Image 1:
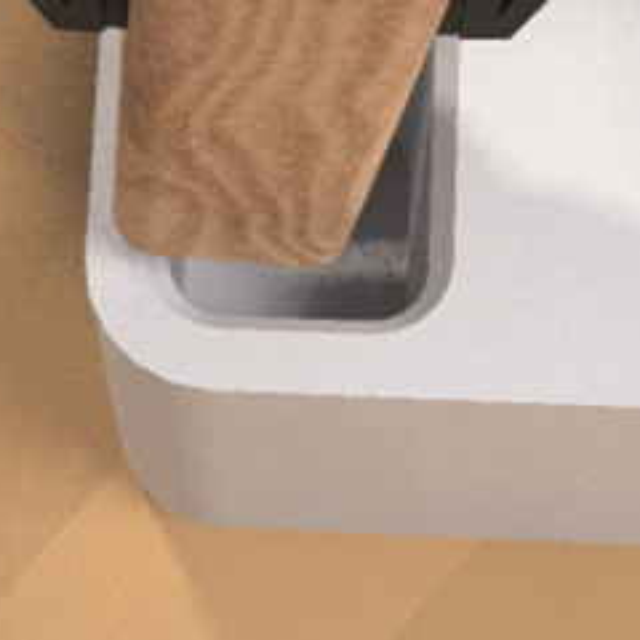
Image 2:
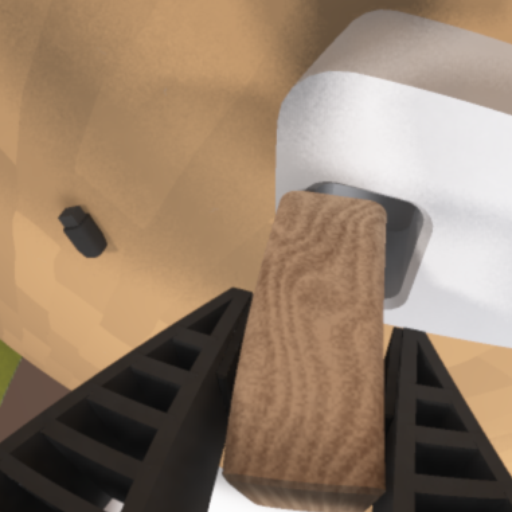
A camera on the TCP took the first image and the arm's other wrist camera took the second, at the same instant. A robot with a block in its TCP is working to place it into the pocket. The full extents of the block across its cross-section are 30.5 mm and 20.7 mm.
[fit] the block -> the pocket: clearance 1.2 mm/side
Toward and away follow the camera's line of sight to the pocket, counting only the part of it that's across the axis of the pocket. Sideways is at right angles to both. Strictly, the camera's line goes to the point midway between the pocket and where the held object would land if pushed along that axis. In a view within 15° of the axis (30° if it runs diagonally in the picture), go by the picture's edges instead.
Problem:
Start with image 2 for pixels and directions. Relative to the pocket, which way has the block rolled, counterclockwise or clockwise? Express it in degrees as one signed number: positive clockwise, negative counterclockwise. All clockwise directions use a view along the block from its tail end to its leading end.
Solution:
-1

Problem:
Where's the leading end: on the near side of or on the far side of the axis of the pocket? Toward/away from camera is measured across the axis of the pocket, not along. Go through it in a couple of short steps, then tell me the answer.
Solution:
Image 2: leading end at (329, 247), pocket at (358, 255)
Image 1: leading end at (234, 104), pocket at (304, 135)
Let g be the gap along the axis, d the offset away from image 2's camera, and s the offset to the right in image 2
s ≈ -6.4 mm
In image 2 it looks -0.1 mm out along the axis: 0.75 g + 0.66 d + 0.03 s = -0.1
In image 1 it looks 2.3 mm out along the axis: 0.49 g - 0.87 d - 0.06 s = 2.3
Solving: g = 1.4 mm, d = -1.4 mm
Answer: Near side

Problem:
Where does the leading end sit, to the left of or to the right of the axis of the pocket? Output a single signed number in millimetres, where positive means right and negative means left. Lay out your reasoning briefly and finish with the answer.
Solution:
Leading end at (329, 247), pocket at (358, 255)
Gap along the axis ≈ 1.4 mm
Pushed straight in, it lands at (330, 242)
Its miss has a component of 29.8 px left
Scale that way ≈ 4.65 px/mm
Offset = 29.8 / 4.65 = 6.4 mm
Answer: -6.4
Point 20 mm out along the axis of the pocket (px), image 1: (312, 2)
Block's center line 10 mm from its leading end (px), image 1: (249, 40)
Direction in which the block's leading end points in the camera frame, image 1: [-0.11, 0.17, 0.98]
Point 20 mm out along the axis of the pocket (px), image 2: (338, 334)
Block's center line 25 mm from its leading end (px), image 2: (315, 354)
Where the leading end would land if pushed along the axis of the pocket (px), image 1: (235, 112)

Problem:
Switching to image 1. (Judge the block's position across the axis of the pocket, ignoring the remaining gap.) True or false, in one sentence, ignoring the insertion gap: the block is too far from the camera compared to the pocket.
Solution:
True, it is too far from the camera.

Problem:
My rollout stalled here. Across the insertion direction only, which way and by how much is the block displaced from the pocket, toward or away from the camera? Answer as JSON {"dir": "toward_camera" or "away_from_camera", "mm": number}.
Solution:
{"dir": "away_from_camera", "mm": 2.1}
